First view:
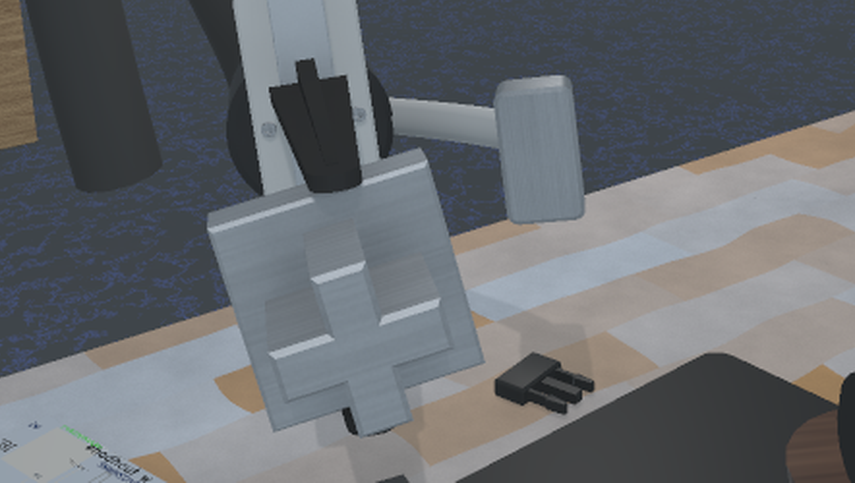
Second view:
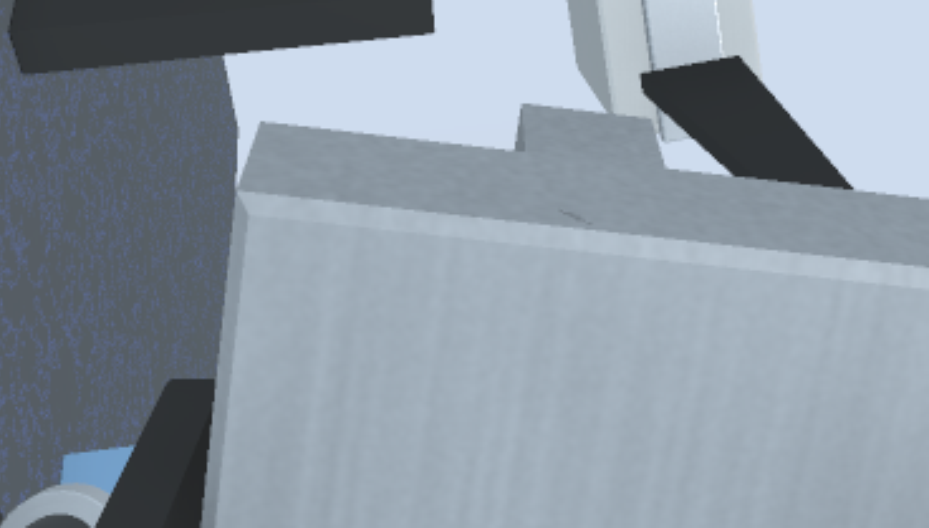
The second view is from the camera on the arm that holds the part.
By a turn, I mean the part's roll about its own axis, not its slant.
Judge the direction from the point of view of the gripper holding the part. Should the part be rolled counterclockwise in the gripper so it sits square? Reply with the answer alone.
yes

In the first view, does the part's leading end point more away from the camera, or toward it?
toward

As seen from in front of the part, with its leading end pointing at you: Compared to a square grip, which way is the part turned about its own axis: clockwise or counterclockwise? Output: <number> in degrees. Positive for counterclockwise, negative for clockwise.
8

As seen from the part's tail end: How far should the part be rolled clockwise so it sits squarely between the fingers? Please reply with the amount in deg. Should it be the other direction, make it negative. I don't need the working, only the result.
-8

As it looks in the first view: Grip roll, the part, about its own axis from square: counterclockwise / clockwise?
counterclockwise

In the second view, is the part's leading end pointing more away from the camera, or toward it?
away
